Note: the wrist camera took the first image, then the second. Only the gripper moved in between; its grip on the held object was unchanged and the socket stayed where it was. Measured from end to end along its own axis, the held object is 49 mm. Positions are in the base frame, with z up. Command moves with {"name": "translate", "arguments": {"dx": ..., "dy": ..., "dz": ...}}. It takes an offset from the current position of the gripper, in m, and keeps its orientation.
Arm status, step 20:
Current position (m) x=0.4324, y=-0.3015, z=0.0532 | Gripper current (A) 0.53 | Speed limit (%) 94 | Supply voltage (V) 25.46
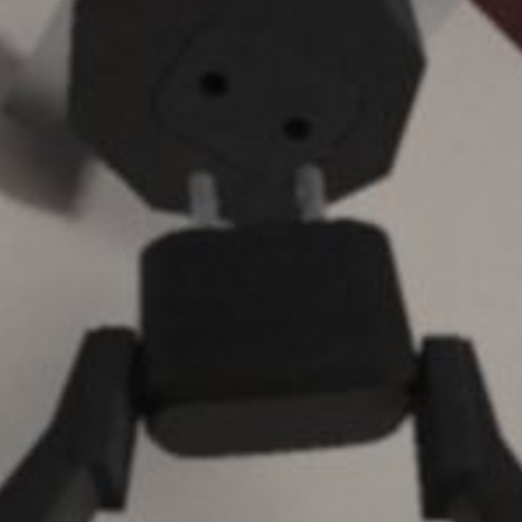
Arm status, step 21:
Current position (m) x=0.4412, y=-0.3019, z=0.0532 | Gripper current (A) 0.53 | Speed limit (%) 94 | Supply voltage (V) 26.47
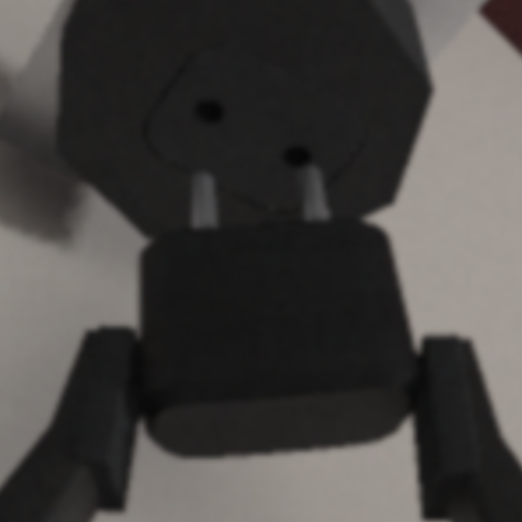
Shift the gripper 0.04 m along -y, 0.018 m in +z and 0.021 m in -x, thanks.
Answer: {"name": "translate", "arguments": {"dx": -0.0210, "dy": -0.0400, "dz": 0.0180}}
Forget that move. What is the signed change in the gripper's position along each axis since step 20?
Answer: x=0.0088, y=-0.0004, z=0.0000
